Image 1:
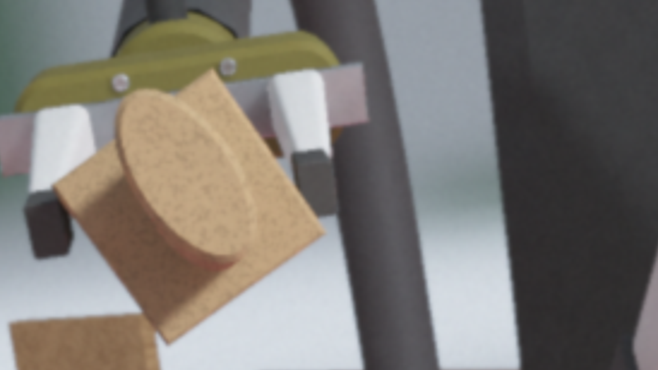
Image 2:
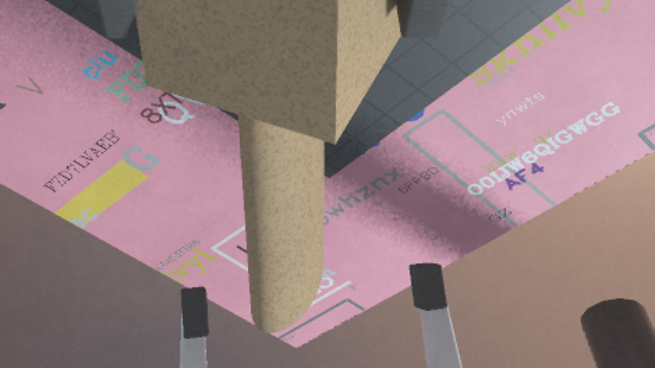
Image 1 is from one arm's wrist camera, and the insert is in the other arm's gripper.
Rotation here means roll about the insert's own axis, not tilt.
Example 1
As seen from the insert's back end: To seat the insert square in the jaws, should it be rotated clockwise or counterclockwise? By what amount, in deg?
Counterclockwise, 27 degrees

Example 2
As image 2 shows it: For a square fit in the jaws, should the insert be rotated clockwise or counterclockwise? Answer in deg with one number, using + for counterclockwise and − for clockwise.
27

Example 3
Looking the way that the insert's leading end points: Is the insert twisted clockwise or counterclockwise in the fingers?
Clockwise

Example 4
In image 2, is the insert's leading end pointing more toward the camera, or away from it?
Away

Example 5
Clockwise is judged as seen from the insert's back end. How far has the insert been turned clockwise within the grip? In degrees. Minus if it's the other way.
27
